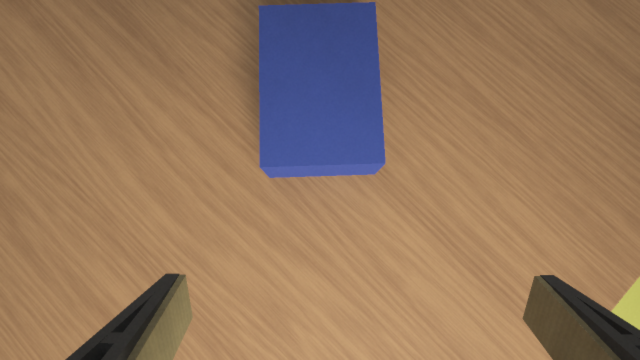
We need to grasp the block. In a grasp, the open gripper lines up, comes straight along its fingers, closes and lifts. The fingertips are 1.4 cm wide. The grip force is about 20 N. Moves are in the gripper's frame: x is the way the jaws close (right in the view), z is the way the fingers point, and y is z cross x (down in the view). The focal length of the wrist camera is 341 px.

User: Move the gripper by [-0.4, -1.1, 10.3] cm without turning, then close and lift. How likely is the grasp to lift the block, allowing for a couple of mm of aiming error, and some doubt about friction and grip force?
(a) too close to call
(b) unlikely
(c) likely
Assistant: c
